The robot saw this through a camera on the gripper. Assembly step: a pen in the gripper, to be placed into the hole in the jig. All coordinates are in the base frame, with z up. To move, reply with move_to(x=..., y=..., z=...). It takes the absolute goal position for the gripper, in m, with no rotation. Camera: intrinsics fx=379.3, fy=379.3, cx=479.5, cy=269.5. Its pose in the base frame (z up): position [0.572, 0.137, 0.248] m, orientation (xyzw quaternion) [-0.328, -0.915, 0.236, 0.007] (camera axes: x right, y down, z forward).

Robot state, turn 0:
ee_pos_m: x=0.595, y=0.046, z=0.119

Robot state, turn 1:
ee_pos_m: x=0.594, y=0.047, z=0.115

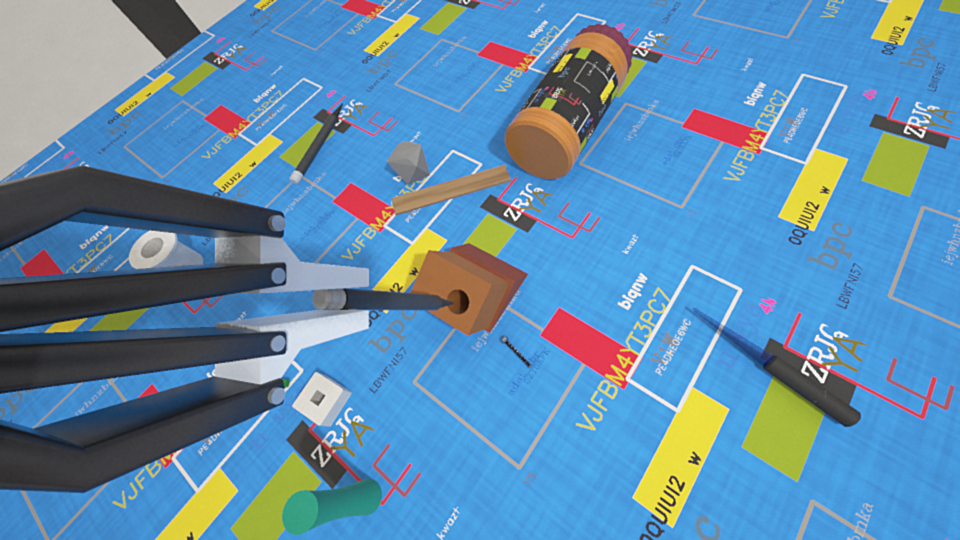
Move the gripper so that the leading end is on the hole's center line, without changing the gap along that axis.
move_to(x=0.592, y=0.048, z=0.116)
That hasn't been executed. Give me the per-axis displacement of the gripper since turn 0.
x=-0.001, y=0.001, z=-0.004
